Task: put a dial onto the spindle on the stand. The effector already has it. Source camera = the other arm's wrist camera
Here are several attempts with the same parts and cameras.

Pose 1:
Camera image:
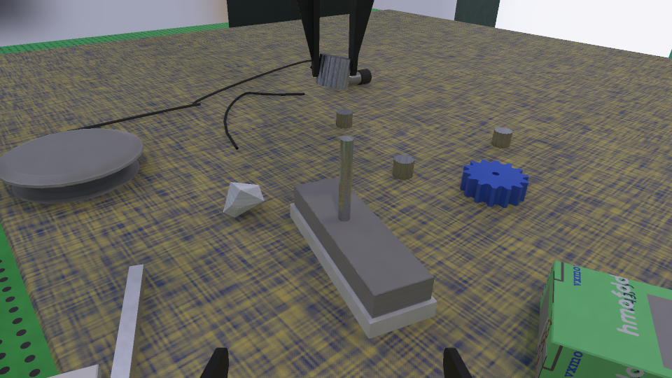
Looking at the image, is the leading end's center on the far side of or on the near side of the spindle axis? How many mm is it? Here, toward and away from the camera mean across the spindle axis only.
5.2 mm to the far side
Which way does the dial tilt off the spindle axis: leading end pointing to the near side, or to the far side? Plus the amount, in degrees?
10° to the near side
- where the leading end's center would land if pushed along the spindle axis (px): (330,134)

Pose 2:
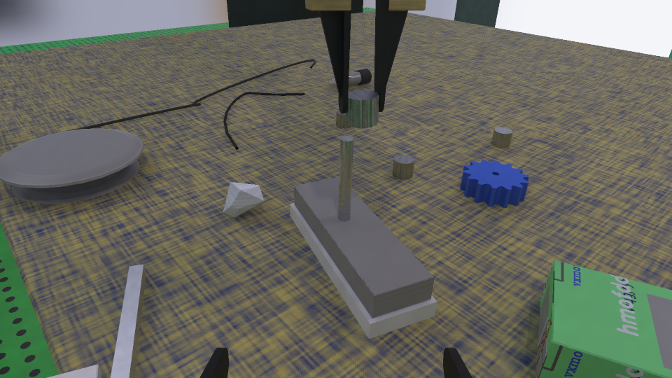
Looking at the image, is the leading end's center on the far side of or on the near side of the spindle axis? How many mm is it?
3.3 mm to the near side
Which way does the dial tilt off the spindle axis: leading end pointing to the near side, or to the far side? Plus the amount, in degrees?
1° to the far side
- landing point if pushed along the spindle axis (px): (361,141)

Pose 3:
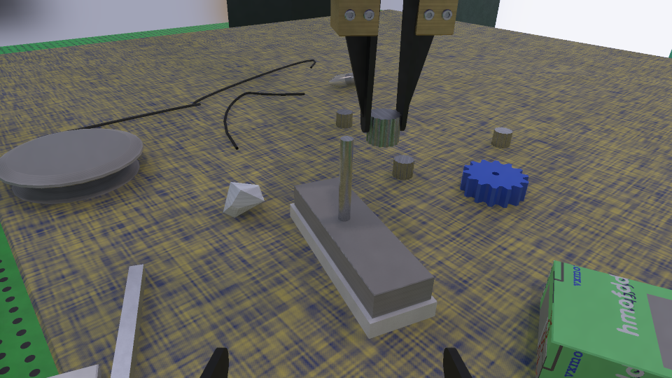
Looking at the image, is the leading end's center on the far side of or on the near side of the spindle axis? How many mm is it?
8.0 mm to the near side
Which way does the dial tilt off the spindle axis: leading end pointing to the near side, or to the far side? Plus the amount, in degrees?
0°
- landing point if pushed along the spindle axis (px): (381,146)

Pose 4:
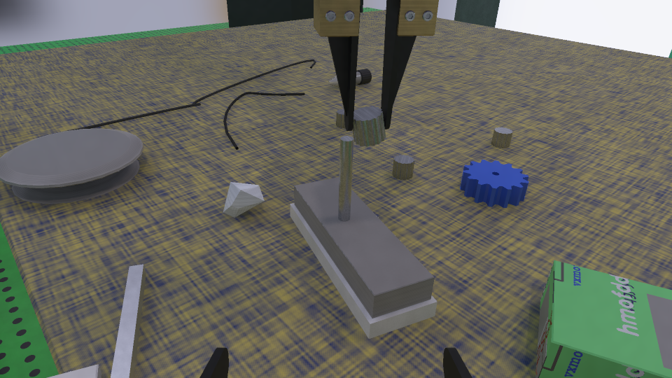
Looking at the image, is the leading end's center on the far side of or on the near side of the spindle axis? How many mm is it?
3.1 mm to the near side
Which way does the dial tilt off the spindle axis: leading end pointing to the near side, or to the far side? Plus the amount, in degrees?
5° to the far side
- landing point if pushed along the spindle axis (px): (369,141)

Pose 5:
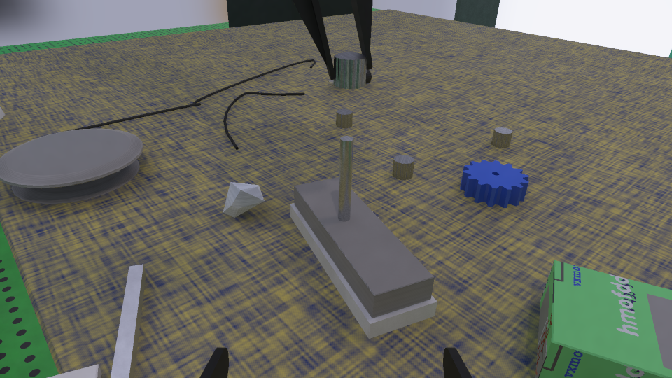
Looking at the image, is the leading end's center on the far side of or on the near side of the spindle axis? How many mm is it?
8.8 mm to the far side
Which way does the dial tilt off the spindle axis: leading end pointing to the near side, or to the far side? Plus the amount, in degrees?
0°
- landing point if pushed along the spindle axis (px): (347,132)

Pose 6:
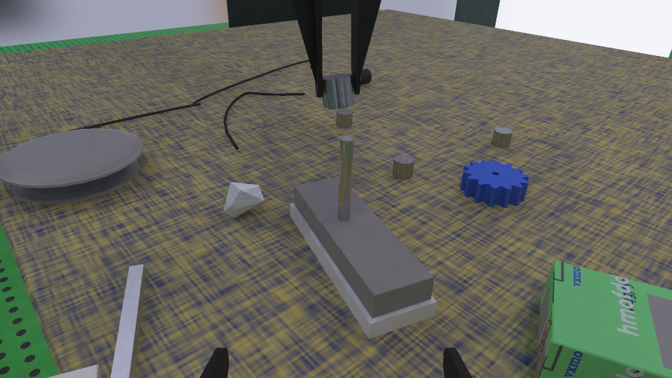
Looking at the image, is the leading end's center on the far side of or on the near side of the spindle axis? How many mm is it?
0.2 mm to the far side
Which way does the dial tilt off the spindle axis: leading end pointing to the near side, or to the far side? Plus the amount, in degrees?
6° to the near side
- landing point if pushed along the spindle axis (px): (338,138)

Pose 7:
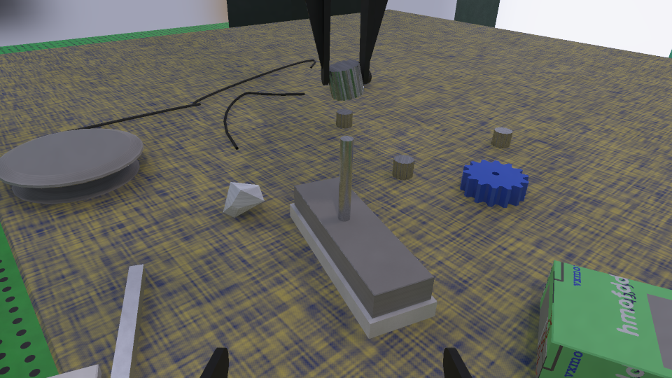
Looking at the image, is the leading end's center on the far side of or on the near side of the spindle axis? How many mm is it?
2.1 mm to the near side
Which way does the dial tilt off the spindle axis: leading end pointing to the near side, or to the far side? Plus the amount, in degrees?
3° to the far side
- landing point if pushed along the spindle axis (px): (346,140)
